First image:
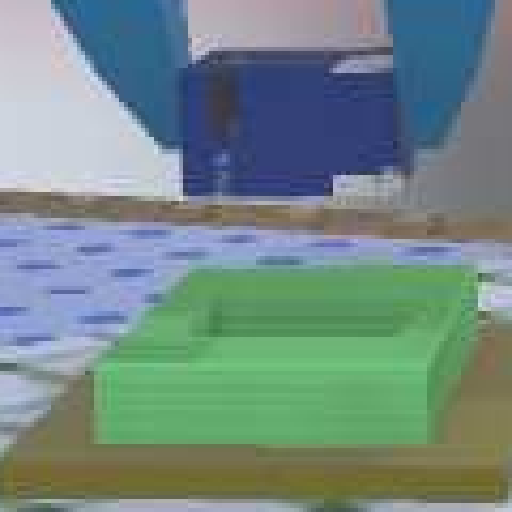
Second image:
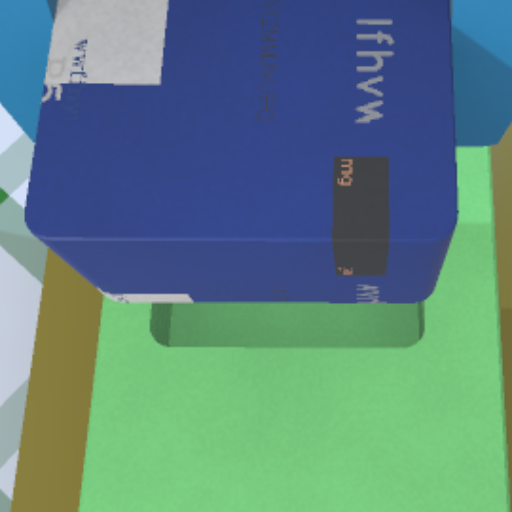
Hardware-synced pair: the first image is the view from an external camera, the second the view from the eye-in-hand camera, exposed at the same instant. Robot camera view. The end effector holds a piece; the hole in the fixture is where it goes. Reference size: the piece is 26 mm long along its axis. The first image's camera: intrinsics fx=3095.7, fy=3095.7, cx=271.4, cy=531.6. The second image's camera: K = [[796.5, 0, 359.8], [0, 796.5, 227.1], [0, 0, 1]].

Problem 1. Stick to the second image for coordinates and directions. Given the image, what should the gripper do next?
It's lined up and straight, so push it straight in.
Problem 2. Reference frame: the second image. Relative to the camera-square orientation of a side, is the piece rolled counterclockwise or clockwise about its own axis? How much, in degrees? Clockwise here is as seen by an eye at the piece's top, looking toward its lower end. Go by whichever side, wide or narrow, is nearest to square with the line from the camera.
14° clockwise
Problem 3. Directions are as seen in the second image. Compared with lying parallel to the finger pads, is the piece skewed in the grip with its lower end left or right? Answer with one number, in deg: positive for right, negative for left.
0
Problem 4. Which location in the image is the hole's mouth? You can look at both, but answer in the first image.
(305, 315)
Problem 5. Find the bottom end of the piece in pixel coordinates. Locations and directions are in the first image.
(302, 181)
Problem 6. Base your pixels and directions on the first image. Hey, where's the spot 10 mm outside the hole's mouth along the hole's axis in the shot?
(303, 268)
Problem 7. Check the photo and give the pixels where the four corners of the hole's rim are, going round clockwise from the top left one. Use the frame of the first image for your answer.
(217, 296), (423, 296), (400, 336), (180, 336)
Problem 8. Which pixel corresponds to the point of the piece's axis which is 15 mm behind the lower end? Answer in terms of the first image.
(300, 110)
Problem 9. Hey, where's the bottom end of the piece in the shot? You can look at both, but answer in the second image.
(274, 149)
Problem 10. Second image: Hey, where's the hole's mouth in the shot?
(291, 217)
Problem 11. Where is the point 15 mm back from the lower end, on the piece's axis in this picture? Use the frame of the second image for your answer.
(261, 96)
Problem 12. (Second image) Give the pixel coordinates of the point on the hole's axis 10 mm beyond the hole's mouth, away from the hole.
(286, 195)
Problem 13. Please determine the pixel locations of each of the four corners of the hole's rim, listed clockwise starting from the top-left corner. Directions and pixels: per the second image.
(171, 100), (419, 101), (425, 348), (147, 347)
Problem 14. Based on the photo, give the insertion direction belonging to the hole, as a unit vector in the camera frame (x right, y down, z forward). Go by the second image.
[0.00, 0.34, 0.94]
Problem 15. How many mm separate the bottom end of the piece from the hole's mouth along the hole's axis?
28.4 mm
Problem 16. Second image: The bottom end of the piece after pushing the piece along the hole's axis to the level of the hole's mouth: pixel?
(290, 219)
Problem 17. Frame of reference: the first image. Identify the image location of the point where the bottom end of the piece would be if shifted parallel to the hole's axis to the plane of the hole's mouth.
(305, 315)
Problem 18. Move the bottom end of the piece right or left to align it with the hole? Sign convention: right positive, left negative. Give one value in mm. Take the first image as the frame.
-0.2
